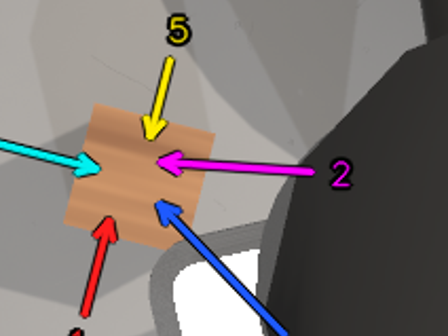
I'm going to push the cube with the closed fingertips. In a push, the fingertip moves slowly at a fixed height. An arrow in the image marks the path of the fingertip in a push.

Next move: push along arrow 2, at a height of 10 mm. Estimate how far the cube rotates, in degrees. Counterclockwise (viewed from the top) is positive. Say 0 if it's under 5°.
34
